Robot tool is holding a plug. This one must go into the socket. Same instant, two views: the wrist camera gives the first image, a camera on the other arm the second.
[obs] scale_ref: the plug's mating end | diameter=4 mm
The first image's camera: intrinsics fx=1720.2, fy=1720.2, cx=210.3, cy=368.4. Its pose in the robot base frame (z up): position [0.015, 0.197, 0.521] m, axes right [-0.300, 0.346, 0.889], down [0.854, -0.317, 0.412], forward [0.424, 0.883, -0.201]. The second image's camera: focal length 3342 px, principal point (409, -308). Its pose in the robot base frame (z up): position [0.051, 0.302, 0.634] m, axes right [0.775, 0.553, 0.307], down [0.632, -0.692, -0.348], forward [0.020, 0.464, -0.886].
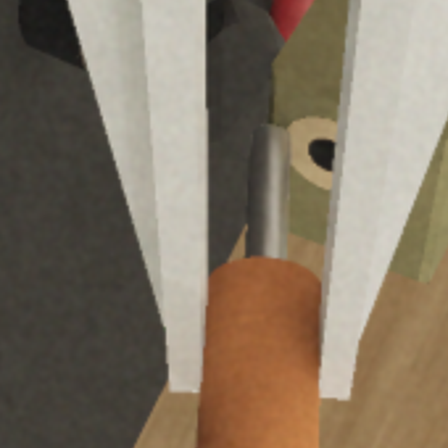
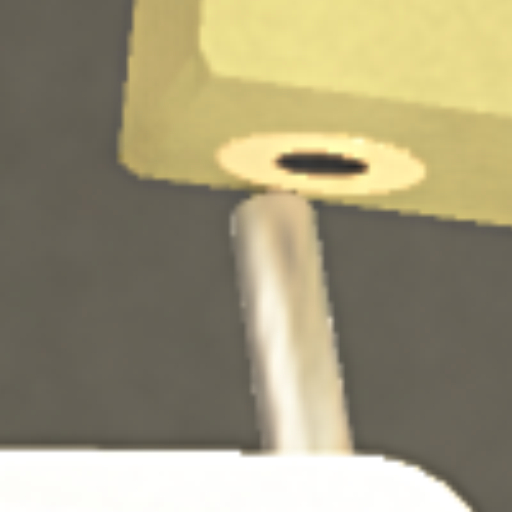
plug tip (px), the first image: (271, 132)
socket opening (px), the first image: (328, 155)
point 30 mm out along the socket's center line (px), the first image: (194, 377)
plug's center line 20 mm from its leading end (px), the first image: (263, 307)
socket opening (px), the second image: (321, 164)
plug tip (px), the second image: (270, 207)
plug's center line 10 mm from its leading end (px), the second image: (298, 386)
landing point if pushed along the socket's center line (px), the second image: (271, 192)
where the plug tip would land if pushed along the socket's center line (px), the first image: (274, 127)

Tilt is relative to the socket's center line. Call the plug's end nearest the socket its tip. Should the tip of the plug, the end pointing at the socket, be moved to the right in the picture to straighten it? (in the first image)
Yes

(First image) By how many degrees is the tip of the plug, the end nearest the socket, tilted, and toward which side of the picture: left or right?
24° to the left

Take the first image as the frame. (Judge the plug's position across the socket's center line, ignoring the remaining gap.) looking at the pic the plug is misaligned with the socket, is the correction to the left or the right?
to the right

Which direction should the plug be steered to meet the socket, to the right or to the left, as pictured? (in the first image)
It should be steered to the right.
